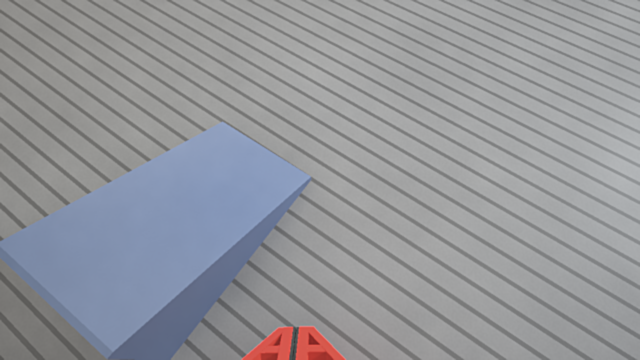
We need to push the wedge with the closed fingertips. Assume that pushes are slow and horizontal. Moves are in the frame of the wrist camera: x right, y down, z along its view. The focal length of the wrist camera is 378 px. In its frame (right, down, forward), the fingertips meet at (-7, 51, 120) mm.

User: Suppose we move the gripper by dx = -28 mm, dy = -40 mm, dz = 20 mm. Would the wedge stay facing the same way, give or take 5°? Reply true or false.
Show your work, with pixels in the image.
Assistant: The push goes from (296, 340) to (224, 210).
In the image, it goes mostly up.
The center of mass is at (165, 240).
The push's line passes right of the center of mass.
Pushing up, right of the center of mass, turns it counterclockwise.
Answer: false
